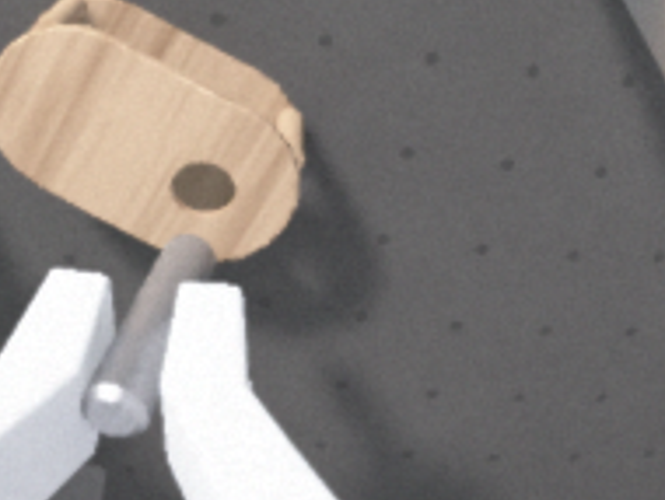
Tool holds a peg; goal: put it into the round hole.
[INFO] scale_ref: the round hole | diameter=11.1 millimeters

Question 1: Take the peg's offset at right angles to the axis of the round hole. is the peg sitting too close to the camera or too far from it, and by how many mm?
too far from the camera, 6.6 mm

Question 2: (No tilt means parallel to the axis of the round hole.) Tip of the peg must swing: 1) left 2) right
1

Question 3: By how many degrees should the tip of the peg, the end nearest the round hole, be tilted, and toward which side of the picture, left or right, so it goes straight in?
6° to the left

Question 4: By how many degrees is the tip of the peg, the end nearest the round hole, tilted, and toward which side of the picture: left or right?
6° to the right

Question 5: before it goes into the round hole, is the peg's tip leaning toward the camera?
no
